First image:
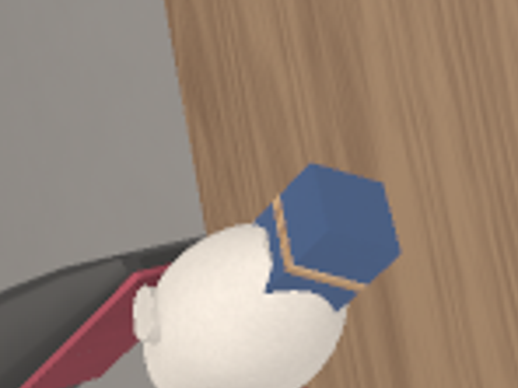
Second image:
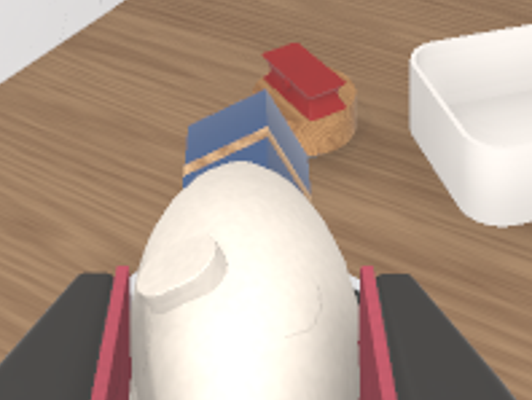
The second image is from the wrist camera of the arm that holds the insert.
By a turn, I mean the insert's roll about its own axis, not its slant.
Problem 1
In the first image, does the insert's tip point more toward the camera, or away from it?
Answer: toward
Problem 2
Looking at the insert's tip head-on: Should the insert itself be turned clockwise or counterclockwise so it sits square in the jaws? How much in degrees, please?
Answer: counterclockwise, 29°
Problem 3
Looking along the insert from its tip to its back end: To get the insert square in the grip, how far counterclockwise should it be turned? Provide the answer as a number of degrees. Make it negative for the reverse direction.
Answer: +29
